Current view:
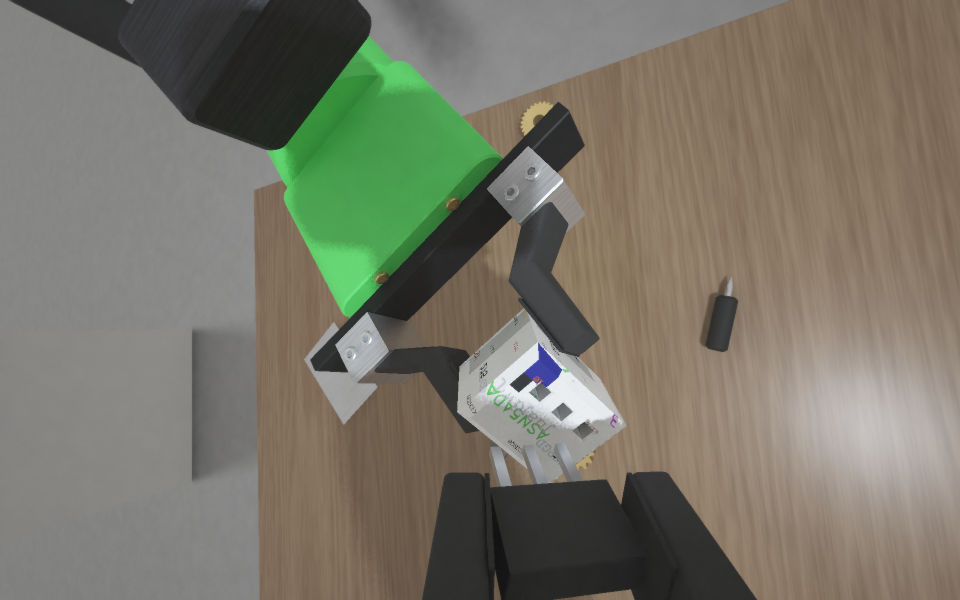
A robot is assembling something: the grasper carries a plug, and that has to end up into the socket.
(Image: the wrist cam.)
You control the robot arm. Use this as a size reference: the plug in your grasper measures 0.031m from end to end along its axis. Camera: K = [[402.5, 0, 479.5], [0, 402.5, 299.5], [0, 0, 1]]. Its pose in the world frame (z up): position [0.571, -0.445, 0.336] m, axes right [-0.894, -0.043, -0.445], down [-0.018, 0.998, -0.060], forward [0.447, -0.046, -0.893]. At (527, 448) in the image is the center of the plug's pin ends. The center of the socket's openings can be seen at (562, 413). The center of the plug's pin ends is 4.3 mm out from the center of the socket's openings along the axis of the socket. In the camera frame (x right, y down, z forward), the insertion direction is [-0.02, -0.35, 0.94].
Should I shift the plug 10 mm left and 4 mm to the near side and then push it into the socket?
No. That move goes the wrong way. Tilt the plug's back end 7° left and 7° to the near side, pivoting on its tip. Turn it 39° clockwise, as seen from its back end. Shift the plug 10 mm right and 4 mm to the near side. Then push it straight in.

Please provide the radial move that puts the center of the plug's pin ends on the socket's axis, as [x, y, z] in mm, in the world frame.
[-8.8, -6.7, -1.6]

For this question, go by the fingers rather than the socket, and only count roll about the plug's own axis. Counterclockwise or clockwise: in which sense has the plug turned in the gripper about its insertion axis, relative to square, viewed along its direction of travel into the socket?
Clockwise

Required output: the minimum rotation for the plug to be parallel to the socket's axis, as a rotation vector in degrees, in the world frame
[5, 8, -1]

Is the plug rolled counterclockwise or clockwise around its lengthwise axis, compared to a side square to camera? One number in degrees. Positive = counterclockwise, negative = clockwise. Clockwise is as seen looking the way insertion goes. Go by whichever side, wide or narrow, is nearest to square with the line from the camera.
-24

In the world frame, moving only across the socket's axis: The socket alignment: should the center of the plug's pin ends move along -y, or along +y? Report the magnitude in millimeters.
-y, 7 mm
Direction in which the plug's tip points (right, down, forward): [-0.17, -0.41, 0.89]
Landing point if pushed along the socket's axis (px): (525, 436)
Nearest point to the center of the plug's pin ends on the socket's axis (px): (566, 424)
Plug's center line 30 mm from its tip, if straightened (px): (551, 572)
